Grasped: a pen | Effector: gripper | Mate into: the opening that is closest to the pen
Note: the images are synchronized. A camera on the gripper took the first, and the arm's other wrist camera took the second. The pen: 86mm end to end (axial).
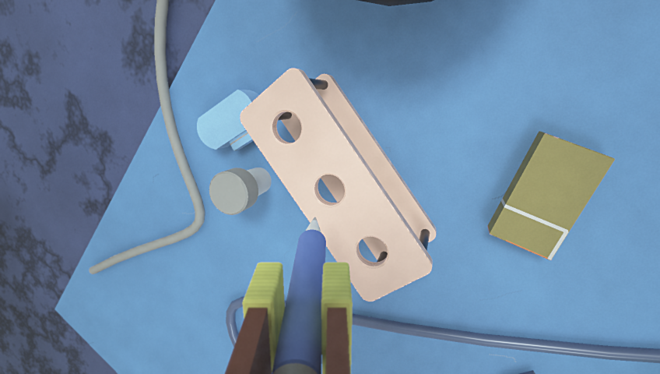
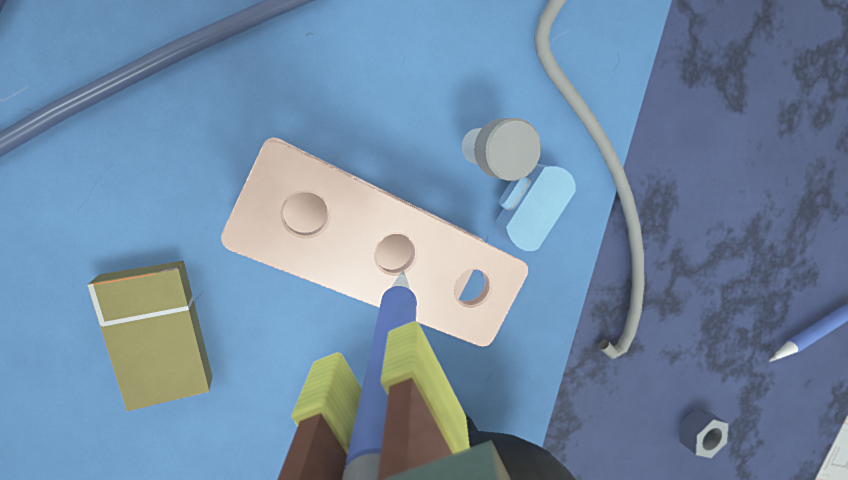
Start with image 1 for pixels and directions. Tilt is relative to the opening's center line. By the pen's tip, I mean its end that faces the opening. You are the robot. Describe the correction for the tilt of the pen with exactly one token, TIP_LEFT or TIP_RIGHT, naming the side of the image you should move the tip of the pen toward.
TIP_RIGHT

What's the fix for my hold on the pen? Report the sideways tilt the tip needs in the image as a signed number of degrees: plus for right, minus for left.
17.9°

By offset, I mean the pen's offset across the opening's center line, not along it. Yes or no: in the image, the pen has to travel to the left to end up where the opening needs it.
Yes

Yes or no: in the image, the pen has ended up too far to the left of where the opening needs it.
No

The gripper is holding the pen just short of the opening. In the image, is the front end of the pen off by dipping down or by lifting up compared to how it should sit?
up

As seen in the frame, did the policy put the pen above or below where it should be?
Below
